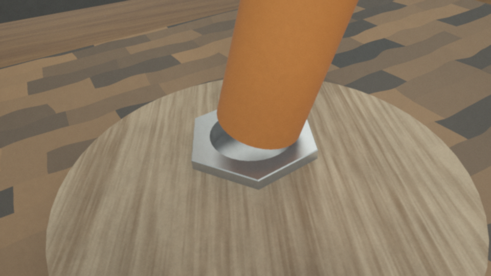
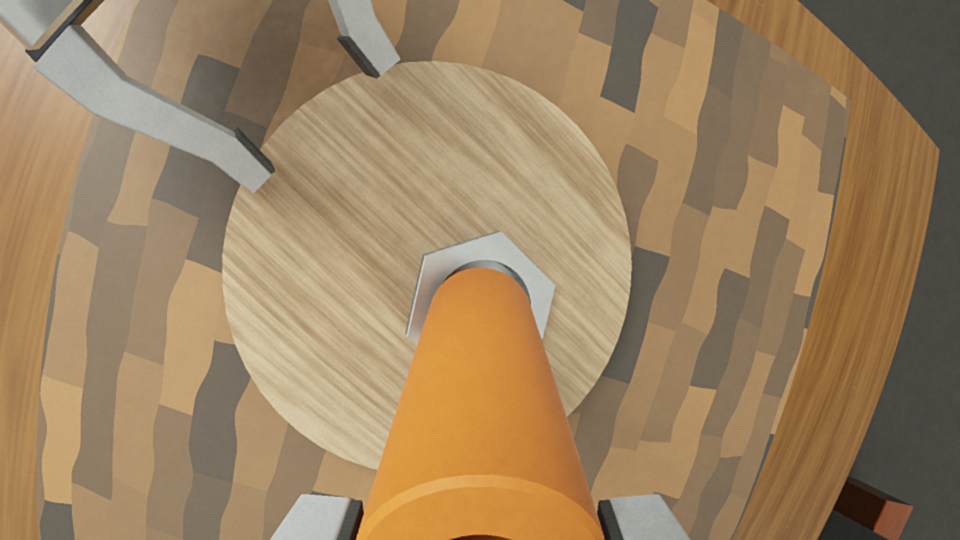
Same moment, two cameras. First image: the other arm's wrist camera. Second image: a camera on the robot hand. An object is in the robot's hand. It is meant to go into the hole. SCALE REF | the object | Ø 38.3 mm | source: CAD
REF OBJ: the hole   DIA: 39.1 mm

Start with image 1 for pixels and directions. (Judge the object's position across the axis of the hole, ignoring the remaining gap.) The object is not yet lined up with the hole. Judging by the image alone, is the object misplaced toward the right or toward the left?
Toward the right
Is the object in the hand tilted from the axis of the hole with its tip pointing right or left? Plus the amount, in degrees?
left, 15 degrees
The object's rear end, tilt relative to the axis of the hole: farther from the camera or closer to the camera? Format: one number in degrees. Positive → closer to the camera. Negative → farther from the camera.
5
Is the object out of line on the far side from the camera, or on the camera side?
On the camera side, 1.2 mm.
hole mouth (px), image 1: (252, 132)
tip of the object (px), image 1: (259, 118)
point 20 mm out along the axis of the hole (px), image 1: (250, 95)
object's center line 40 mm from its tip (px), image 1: (285, 36)
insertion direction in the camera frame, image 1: [0.05, 0.79, 0.61]
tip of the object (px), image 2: (480, 318)
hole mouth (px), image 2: (483, 310)
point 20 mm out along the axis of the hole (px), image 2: (498, 318)
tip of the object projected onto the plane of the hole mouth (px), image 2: (475, 314)
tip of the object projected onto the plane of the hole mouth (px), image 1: (260, 133)
